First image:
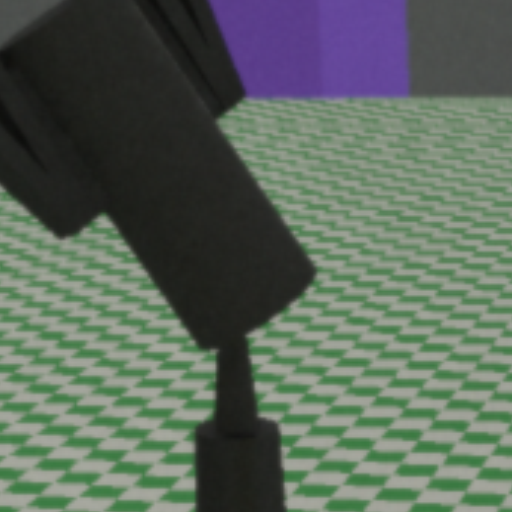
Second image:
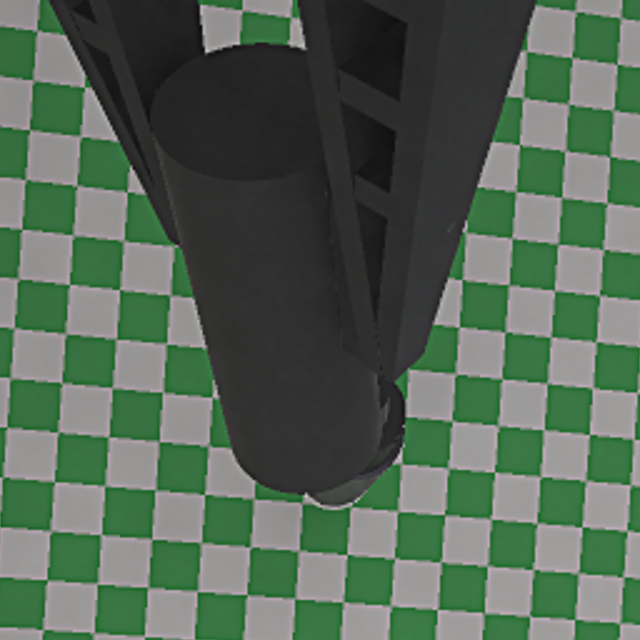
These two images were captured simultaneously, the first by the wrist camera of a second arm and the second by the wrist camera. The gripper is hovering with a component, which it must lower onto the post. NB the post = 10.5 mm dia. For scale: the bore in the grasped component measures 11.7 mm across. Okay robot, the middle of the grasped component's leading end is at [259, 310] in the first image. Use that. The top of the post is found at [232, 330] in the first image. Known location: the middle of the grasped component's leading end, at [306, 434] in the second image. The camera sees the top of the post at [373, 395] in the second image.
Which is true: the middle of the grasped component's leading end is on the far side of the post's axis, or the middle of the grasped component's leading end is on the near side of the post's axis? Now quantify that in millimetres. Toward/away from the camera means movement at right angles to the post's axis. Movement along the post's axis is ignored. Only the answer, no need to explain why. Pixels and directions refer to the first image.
7.9 mm to the near side

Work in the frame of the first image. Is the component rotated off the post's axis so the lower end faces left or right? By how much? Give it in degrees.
31 degrees right

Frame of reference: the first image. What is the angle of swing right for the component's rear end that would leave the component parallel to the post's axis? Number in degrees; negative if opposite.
31

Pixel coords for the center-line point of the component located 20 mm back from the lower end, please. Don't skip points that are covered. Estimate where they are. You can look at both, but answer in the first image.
[151, 155]

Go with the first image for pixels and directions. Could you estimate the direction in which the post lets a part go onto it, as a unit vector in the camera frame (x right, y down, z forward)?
[0.06, 0.99, 0.13]

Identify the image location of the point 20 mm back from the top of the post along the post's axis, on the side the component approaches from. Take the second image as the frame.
[392, 359]

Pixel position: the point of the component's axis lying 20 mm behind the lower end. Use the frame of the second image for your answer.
[283, 290]

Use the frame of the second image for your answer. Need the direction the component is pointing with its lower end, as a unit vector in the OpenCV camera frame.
[0.00, 0.50, 0.87]

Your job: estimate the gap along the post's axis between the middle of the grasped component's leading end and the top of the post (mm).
3.9

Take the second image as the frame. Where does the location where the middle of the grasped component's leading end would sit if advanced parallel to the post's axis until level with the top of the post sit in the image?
[305, 439]

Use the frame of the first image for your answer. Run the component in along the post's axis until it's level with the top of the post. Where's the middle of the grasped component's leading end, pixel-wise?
[261, 346]

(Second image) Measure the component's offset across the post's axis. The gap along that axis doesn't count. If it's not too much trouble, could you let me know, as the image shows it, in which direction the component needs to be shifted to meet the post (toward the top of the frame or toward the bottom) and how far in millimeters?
Toward the top of the frame, 4.6 mm

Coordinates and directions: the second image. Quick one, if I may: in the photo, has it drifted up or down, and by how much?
Down, 4.6 mm

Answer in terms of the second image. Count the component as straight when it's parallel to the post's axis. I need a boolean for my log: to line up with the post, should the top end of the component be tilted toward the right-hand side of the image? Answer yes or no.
yes

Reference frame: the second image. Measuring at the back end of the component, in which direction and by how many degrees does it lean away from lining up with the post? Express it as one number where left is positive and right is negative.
+7°
